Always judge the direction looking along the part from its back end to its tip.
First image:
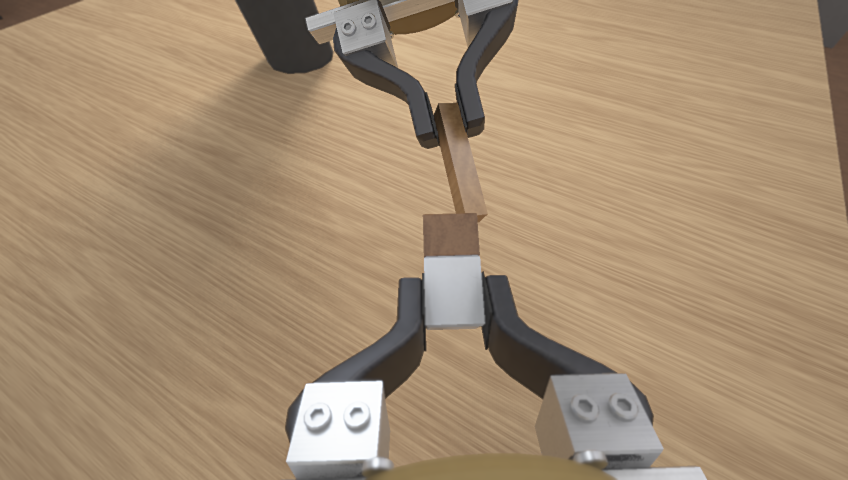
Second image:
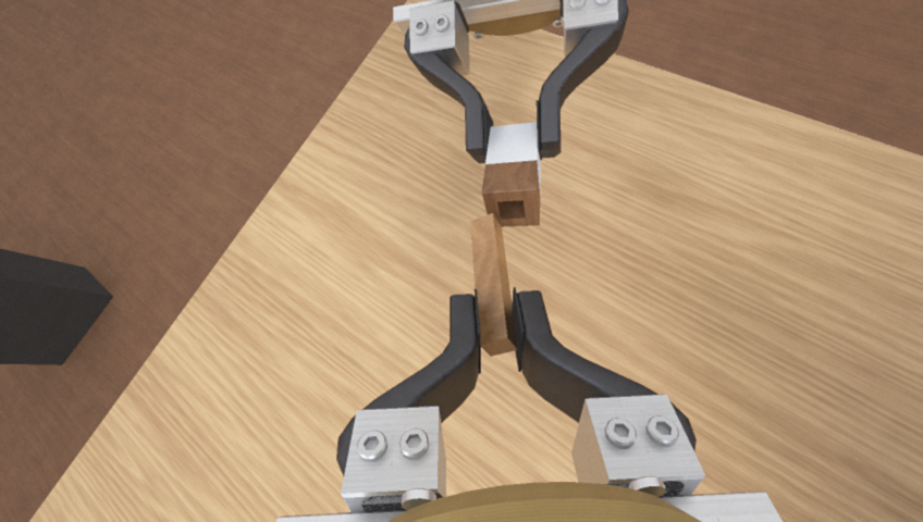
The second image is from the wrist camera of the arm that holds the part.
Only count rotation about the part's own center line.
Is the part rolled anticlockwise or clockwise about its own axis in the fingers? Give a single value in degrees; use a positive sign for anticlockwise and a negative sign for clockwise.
24
